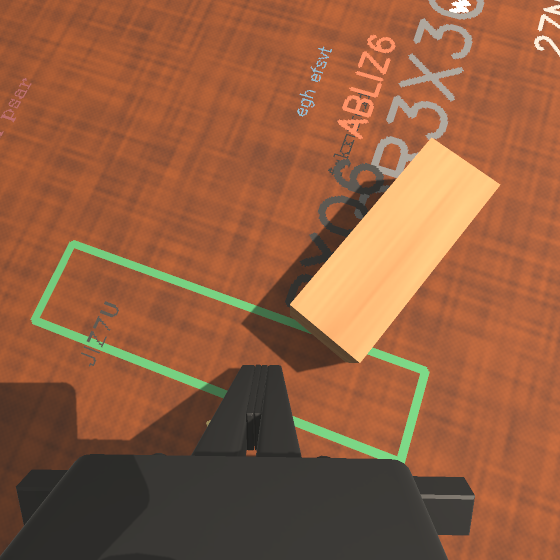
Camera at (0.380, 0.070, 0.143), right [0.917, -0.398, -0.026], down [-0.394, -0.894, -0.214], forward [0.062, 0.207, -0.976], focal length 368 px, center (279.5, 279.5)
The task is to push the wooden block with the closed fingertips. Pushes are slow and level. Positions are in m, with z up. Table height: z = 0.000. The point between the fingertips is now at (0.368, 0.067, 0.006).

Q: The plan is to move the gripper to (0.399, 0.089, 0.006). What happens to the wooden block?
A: It slides, and turns clockwise by about 10° (seen from above).

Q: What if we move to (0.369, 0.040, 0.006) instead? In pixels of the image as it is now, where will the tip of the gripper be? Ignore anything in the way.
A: (295, 454)

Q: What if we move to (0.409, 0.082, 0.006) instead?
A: (348, 298)

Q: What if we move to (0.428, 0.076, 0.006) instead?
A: (402, 291)

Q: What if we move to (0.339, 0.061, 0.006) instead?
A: (194, 429)
